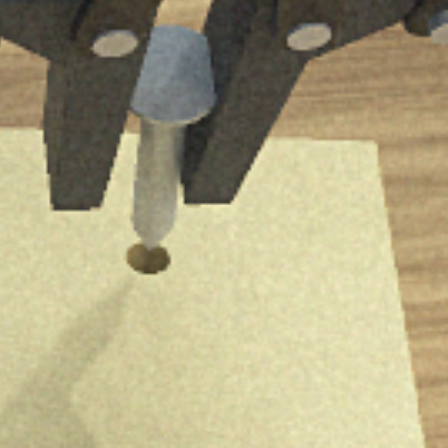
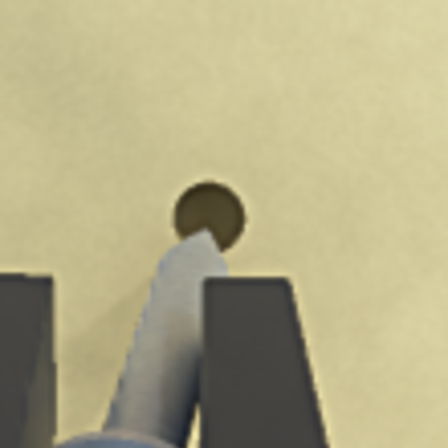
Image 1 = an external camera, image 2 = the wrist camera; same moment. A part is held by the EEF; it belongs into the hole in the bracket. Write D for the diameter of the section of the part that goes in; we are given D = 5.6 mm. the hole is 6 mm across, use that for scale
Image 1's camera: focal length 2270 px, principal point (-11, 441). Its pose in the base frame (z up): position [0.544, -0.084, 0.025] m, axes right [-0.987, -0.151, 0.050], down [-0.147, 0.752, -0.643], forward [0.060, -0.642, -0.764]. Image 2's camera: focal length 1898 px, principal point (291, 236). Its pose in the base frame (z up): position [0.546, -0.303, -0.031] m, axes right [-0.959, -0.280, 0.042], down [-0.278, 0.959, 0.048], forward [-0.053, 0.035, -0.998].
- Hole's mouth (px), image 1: (147, 257)
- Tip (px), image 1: (149, 247)
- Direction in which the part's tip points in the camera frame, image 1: [0.02, 0.34, 0.94]
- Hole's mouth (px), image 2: (209, 218)
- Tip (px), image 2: (205, 234)
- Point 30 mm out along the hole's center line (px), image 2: (208, 235)
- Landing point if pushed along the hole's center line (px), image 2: (205, 232)
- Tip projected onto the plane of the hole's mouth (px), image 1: (147, 264)
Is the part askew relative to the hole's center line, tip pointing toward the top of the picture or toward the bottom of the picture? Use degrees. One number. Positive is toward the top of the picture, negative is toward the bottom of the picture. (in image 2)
19
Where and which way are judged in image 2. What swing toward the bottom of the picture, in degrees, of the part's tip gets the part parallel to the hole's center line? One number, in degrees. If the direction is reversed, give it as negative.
19
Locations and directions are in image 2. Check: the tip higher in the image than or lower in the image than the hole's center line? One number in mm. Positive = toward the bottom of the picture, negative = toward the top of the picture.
1
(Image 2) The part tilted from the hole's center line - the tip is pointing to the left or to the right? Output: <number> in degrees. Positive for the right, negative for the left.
6
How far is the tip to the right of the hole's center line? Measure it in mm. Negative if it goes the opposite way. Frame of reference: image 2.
0
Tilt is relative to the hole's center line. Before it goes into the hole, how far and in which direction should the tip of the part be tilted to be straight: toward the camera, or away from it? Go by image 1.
20° toward the camera
